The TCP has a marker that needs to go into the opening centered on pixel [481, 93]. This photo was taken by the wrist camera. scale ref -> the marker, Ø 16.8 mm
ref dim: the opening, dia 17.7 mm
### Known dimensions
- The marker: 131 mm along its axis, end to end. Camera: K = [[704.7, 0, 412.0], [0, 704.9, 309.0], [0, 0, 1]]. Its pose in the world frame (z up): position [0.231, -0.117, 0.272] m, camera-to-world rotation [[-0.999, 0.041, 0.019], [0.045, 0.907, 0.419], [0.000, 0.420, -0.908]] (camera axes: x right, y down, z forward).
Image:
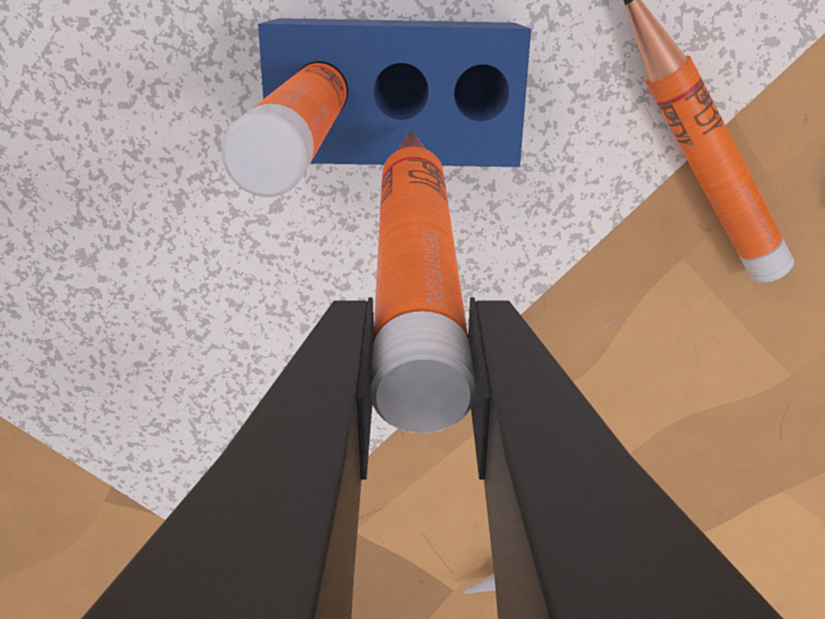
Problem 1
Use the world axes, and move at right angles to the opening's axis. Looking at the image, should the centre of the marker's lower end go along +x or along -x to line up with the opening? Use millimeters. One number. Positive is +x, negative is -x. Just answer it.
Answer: -23.1

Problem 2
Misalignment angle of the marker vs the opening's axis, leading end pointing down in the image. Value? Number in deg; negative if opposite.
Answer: -7

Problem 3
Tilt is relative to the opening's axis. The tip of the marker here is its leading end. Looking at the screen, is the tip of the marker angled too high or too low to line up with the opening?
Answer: Too high

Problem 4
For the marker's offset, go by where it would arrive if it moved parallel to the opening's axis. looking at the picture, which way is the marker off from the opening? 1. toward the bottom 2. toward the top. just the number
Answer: 1

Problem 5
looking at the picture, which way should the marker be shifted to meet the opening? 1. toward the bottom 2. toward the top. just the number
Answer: 2

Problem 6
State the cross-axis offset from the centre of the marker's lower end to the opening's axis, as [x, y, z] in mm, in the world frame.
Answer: [-23.1, -9.9, 0.0]

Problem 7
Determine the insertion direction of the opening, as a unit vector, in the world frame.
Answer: [0.00, 0.00, -1.00]

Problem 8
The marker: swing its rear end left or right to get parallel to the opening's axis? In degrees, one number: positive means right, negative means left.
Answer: -1

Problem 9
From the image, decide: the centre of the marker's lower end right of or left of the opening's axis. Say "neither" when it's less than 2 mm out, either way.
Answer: Left

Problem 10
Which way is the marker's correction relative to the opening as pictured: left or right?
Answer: Right
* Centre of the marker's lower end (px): (410, 133)
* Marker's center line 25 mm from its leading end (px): (412, 161)
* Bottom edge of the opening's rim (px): (480, 121)
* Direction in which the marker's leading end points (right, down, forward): [-0.02, -0.53, 0.85]
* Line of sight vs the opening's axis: 9°
